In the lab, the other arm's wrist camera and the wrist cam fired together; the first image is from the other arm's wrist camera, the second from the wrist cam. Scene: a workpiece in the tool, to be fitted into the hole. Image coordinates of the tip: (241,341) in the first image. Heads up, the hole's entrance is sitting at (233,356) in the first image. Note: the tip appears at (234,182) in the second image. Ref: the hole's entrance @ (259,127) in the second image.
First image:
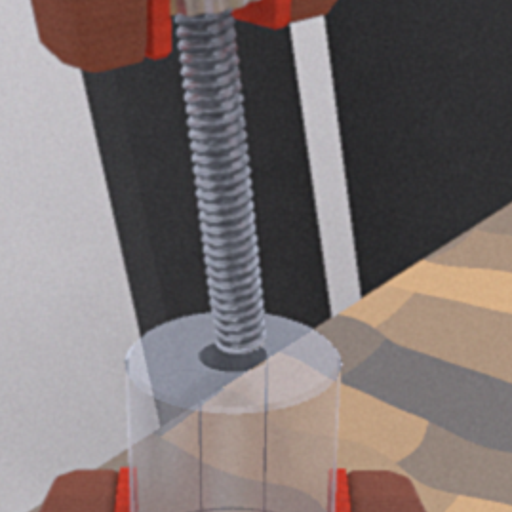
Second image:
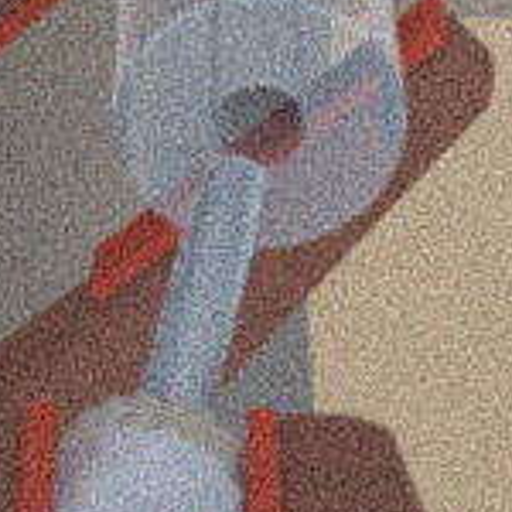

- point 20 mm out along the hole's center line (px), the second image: (266,320)
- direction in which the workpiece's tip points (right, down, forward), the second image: [0.16, -0.55, 0.82]
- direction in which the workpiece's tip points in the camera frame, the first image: [0.10, 0.81, 0.58]
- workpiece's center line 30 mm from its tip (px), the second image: (146,503)
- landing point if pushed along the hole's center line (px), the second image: (234,159)
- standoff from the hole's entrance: 2.6 mm
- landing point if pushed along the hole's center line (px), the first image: (240,371)
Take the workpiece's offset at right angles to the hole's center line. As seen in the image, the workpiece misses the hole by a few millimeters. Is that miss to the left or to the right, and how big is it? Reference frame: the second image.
To the left, 1.5 mm
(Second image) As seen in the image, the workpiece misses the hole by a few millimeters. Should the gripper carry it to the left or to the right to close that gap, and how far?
To the right, 1.5 mm
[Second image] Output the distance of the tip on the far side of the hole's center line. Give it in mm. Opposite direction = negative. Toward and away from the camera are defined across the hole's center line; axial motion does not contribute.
2.1
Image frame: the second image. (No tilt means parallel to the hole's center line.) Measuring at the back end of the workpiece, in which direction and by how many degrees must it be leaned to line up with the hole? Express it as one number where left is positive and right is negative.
-9°
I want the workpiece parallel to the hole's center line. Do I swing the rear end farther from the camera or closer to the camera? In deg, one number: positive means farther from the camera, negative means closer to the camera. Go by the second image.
0
